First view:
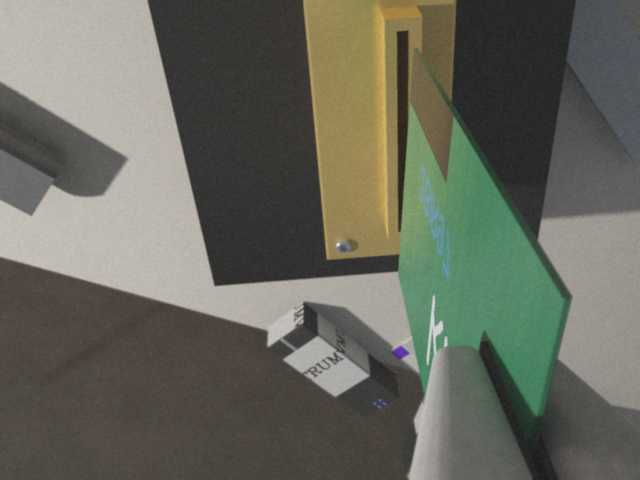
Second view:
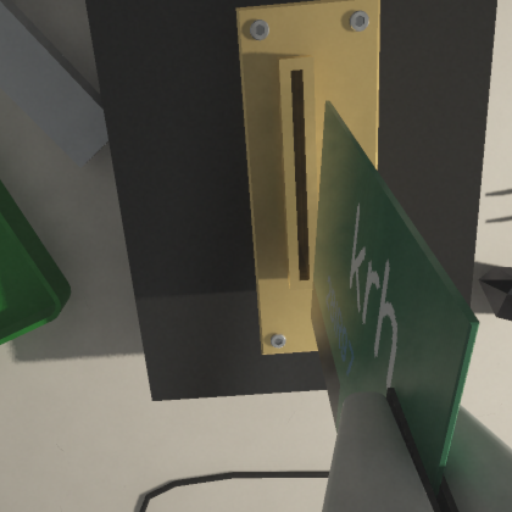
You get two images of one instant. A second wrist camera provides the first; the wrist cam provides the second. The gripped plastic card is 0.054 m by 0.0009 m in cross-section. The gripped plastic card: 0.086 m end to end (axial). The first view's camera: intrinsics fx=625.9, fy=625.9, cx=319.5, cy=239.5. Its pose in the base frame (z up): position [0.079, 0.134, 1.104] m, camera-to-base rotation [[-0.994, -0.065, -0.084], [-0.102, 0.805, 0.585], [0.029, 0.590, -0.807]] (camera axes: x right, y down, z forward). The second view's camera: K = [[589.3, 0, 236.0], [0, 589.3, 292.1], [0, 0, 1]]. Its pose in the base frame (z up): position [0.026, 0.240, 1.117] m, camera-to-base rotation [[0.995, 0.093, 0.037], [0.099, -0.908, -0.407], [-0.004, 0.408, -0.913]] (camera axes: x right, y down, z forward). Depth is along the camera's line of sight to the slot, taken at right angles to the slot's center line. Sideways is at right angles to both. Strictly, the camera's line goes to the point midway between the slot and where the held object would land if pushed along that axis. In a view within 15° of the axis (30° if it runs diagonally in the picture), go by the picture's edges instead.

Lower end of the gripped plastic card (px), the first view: [406, 172]
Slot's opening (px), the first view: [403, 141]
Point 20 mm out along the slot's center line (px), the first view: [415, 182]
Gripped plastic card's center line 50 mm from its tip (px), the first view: [450, 305]
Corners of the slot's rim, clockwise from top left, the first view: [396, 31], [409, 30], [408, 231], [398, 232]
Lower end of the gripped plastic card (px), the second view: [319, 218]
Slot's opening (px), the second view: [300, 182]
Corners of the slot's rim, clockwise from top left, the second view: [290, 70], [302, 69], [309, 279], [299, 280]
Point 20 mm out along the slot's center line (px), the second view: [309, 203]
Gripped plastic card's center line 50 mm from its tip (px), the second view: [360, 341]
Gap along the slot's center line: 21.1 mm
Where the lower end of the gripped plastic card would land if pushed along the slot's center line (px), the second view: [309, 195]
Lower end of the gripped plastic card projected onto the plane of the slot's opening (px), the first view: [395, 129]

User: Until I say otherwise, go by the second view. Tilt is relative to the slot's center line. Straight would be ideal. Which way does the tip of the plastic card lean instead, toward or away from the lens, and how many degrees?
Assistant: Toward the lens, 5.9°

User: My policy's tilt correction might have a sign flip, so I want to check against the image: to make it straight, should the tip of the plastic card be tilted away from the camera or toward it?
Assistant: The tip should be tilted away from the camera.

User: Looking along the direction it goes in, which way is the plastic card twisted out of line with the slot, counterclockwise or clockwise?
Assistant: It's twisted 4.3° clockwise out of line.

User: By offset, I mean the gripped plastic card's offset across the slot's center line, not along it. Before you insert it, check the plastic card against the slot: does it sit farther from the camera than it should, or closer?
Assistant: Farther

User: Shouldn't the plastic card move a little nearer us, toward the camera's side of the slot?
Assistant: Yes

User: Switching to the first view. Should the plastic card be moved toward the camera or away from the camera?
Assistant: away from the camera
